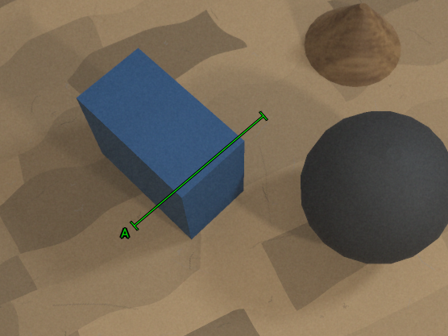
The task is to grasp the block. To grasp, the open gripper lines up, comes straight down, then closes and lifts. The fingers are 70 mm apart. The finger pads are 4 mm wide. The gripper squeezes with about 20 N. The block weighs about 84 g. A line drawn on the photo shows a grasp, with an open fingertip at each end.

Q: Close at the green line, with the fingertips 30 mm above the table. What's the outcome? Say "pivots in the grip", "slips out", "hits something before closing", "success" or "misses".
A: success
